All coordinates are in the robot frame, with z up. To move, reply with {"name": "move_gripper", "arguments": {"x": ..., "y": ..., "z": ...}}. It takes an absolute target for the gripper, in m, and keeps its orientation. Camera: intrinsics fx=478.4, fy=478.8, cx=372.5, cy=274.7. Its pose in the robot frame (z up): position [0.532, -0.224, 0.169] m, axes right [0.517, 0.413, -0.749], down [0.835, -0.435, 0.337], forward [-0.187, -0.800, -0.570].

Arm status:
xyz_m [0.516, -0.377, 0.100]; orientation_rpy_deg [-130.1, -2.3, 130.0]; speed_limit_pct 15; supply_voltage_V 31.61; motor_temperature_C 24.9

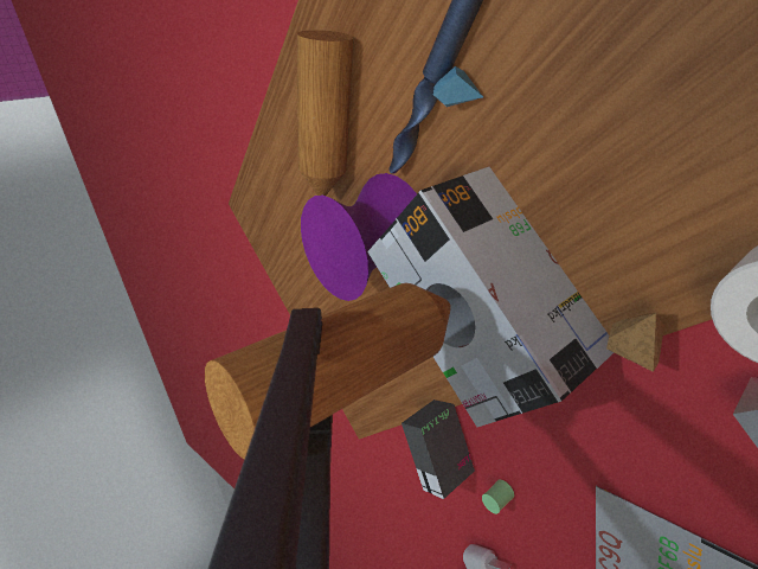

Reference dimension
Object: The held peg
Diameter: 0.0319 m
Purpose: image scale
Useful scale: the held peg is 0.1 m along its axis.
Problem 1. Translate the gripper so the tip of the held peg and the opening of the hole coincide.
{"name": "move_gripper", "arguments": {"x": 0.519, "y": -0.394, "z": 0.087}}
